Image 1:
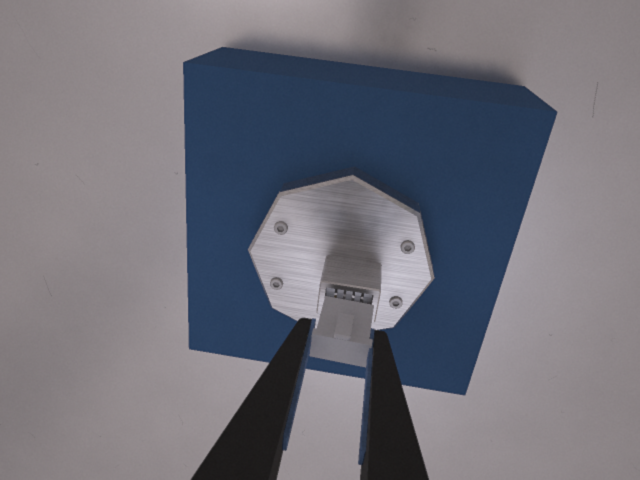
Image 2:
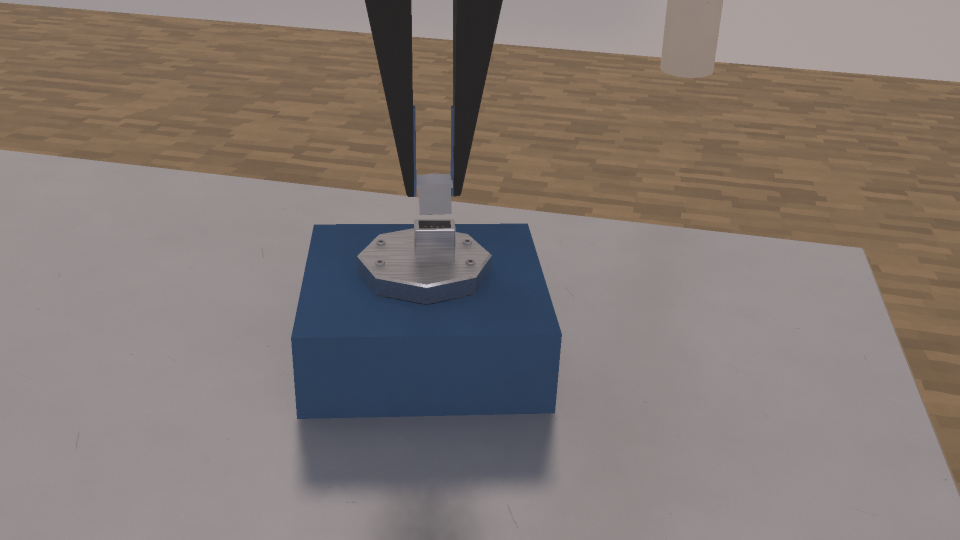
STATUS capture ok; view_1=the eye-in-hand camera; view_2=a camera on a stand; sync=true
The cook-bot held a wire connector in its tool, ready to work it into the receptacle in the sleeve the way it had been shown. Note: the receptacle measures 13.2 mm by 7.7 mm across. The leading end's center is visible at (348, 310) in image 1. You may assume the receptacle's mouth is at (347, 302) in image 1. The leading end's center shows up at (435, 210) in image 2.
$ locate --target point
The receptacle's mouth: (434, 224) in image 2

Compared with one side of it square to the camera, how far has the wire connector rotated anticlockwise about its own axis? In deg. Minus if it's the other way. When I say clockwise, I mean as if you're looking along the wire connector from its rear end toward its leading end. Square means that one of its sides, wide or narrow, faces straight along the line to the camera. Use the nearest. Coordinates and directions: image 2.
1.1

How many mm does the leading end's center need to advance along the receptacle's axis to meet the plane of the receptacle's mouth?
5.7 mm

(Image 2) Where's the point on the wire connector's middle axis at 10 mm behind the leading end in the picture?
(434, 189)

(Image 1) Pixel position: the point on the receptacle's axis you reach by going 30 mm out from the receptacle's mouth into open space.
(338, 377)

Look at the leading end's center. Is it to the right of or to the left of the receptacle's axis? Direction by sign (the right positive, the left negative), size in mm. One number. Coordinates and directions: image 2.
0.2

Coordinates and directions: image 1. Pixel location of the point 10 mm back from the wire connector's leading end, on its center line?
(342, 337)

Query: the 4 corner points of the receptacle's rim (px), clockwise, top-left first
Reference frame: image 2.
(418, 220), (450, 220), (451, 228), (418, 228)

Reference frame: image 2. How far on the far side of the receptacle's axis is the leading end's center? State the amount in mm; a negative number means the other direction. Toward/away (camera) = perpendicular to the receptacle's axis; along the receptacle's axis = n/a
1.6

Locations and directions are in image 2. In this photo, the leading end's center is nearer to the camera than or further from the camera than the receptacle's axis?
Further

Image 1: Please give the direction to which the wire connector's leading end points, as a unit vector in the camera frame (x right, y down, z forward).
[0.18, -0.57, 0.80]

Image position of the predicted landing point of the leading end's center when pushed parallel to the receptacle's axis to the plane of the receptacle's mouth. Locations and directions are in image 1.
(349, 298)

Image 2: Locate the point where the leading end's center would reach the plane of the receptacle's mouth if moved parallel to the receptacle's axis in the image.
(435, 222)

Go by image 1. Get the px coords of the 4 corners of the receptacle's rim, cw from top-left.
(325, 287), (373, 294), (369, 317), (322, 310)

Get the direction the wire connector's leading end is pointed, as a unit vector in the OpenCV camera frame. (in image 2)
[0.00, 0.81, 0.59]

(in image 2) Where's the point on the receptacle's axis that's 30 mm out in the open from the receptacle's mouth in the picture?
(435, 155)

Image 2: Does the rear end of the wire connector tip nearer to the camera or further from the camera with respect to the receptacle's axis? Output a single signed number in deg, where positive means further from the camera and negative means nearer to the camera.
-8.5

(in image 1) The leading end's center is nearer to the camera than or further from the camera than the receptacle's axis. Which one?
Nearer

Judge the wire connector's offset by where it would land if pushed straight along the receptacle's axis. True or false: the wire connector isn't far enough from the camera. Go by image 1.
True
